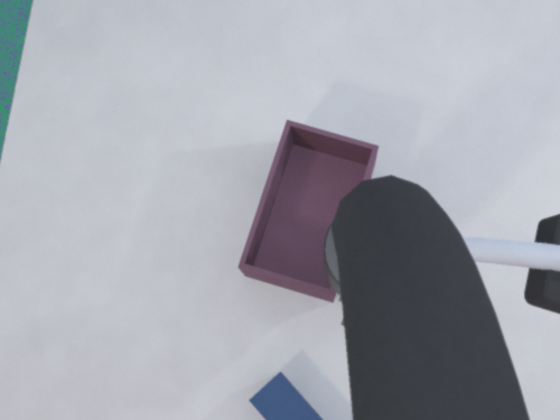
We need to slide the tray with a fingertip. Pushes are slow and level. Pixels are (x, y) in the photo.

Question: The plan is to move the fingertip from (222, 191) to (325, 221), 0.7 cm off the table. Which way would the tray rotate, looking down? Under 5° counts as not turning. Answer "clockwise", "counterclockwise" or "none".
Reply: none
